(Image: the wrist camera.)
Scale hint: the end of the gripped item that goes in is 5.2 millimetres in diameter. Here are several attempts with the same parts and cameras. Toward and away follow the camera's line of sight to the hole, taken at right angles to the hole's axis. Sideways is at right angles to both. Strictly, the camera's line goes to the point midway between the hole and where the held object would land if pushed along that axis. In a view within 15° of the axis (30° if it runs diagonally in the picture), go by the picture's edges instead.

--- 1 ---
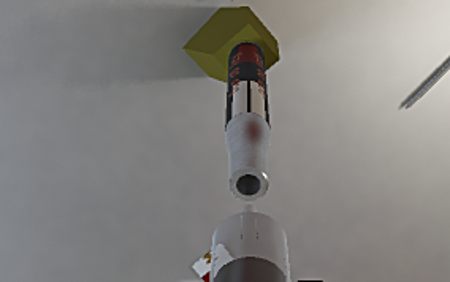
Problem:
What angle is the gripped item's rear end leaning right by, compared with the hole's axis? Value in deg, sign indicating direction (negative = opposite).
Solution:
0.0
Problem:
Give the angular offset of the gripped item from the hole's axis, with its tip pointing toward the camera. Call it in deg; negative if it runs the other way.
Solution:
0.0
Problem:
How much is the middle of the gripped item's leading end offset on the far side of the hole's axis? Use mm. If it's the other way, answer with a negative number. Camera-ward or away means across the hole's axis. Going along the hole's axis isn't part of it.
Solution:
1.8

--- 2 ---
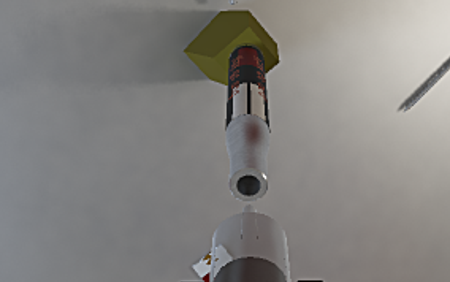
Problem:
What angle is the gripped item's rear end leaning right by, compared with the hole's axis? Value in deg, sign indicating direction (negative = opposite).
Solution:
0.0
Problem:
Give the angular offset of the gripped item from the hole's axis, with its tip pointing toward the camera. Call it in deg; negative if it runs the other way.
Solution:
0.0
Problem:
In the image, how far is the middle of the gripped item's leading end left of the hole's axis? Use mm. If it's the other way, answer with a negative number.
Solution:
0.0
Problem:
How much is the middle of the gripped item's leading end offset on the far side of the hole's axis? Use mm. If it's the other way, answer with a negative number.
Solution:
0.0

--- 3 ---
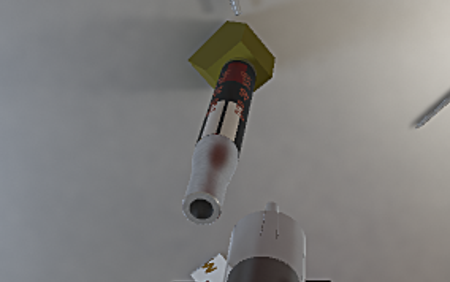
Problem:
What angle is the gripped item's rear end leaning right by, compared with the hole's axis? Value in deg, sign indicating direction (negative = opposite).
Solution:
0.3
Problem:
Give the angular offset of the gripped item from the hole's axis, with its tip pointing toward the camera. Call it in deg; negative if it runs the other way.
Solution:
1.0
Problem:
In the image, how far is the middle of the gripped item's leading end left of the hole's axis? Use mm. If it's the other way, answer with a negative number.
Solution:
-22.4
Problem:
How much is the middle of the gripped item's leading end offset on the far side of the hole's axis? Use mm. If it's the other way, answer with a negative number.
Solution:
-10.6

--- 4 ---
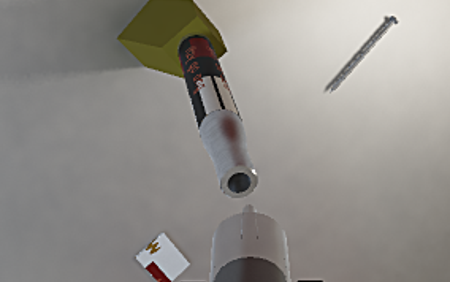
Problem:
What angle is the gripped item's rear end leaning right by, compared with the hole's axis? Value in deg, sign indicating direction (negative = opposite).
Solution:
-9.4
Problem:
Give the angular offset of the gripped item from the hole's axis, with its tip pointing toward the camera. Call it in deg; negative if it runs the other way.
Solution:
-5.5
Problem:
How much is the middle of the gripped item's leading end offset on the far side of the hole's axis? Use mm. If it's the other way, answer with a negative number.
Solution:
-1.9

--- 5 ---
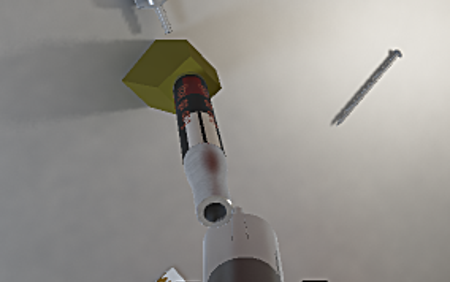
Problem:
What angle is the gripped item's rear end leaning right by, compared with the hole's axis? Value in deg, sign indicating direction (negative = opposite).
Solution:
-5.3
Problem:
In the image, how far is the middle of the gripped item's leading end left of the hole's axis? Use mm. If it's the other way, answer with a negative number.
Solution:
-7.4
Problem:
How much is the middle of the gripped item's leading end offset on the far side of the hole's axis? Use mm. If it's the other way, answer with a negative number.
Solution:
-9.8

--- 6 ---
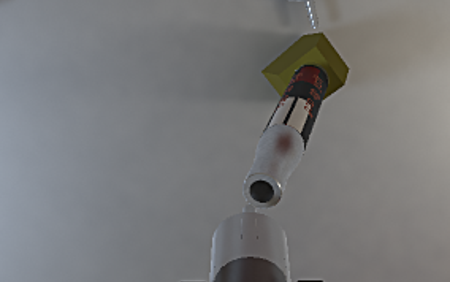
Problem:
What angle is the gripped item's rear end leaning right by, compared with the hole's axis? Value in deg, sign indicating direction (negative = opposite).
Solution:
13.5
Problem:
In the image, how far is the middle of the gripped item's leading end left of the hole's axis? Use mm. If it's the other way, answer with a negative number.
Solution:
1.2
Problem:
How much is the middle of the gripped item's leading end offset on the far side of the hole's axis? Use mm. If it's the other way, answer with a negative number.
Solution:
3.3

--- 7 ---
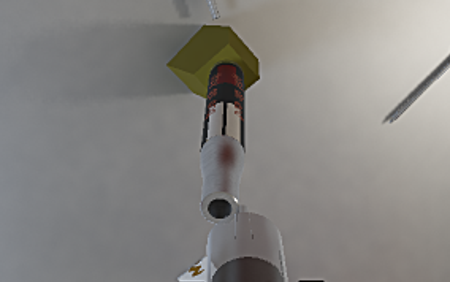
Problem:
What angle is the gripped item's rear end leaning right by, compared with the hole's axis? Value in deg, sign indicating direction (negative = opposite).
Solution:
2.1
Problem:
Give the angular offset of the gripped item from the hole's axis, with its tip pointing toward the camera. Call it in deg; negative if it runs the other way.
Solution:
-0.1
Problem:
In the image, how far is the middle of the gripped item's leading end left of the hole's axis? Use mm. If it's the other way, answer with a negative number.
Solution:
-7.3
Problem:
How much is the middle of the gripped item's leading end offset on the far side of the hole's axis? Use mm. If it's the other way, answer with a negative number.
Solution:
-7.0

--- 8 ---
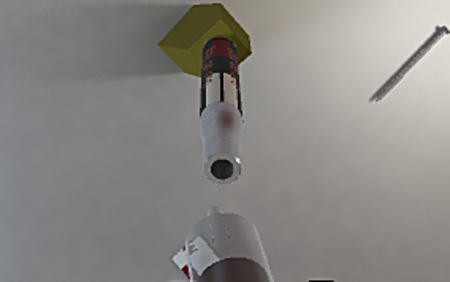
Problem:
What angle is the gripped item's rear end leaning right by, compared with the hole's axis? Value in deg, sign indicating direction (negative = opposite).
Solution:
7.3
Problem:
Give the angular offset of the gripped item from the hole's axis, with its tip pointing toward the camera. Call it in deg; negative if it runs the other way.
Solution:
0.0
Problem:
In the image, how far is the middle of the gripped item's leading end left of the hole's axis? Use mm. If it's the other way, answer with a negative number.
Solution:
2.7
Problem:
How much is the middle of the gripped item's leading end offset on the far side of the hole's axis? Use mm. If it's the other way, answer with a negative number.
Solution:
0.8
